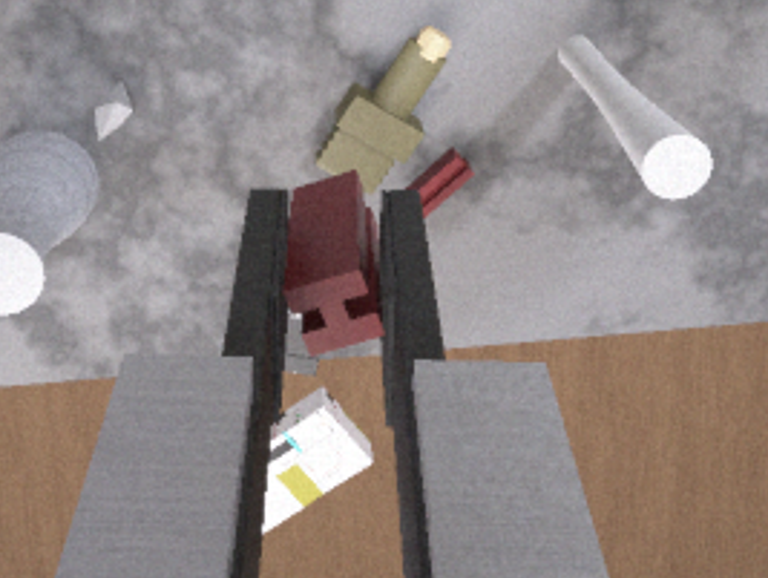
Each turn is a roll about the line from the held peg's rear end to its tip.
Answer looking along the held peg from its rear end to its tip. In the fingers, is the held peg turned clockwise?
No
